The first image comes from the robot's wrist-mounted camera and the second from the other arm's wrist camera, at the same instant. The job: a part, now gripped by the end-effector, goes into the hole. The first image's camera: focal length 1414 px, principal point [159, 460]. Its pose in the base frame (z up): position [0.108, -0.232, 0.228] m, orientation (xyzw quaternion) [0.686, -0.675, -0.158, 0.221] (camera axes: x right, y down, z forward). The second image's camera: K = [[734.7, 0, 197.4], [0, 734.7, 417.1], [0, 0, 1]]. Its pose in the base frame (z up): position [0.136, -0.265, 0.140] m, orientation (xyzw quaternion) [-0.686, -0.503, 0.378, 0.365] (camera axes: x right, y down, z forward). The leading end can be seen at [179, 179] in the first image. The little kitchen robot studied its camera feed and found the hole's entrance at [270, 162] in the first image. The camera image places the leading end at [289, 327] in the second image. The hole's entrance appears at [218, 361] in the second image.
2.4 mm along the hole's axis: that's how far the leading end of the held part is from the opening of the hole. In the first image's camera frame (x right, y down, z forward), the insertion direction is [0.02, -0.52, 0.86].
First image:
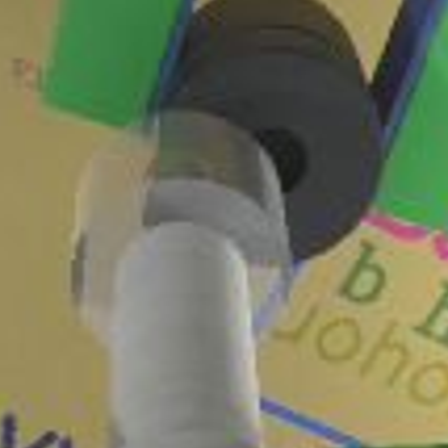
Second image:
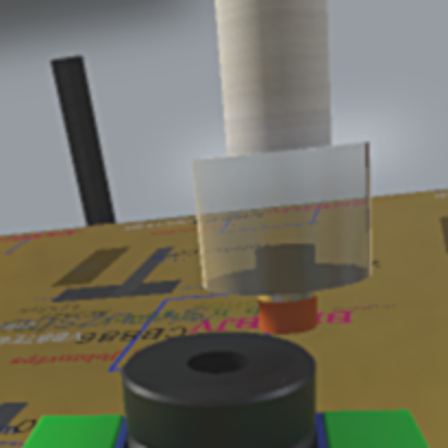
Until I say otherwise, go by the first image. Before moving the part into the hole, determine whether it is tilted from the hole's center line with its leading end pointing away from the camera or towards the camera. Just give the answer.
Towards
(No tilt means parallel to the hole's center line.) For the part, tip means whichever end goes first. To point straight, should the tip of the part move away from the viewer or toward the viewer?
away
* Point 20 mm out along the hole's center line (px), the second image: [209, 152]
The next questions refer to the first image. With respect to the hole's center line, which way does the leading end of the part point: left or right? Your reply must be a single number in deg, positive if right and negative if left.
-1
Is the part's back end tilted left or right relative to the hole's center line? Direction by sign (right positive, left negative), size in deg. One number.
1
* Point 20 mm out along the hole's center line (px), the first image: [282, 254]
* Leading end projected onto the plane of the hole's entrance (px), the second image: [289, 349]
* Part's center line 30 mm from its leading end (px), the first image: [183, 375]
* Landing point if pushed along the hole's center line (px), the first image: [179, 169]
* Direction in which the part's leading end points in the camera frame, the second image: [0.10, 0.93, 0.34]
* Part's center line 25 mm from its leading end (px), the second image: [274, 59]
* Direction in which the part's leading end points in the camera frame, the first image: [0.00, -0.60, 0.80]
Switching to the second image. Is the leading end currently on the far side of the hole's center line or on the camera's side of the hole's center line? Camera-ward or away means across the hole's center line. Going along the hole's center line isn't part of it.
Far side
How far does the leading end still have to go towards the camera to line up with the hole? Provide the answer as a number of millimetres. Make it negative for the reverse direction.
3.1
